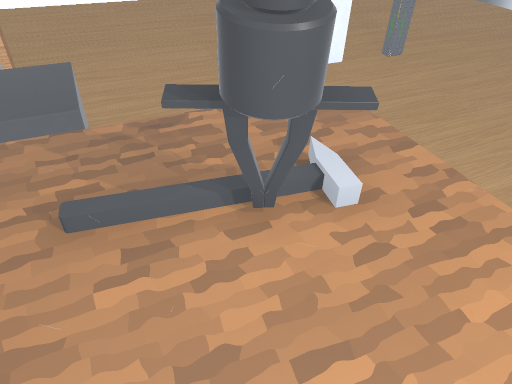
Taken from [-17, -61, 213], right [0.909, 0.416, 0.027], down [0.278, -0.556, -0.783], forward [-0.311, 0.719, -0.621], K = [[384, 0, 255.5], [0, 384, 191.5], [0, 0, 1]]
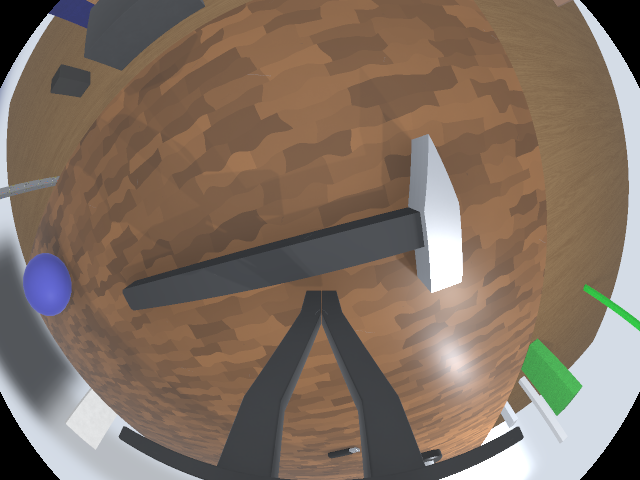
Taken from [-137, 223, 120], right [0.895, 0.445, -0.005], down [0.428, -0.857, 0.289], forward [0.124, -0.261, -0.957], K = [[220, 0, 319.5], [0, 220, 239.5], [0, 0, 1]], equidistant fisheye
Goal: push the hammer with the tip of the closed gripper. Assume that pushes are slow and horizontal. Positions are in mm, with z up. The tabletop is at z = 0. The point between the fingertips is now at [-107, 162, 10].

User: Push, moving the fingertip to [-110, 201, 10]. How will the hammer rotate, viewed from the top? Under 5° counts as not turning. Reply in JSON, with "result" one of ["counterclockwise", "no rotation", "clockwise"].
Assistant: {"result": "clockwise"}

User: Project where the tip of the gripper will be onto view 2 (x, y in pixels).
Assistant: [349, 236]

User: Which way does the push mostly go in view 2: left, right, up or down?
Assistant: up

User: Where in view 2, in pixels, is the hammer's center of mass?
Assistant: [407, 234]

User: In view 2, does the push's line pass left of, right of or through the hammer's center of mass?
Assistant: Left of it

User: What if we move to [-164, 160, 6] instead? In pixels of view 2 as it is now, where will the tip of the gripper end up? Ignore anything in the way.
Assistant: [232, 255]
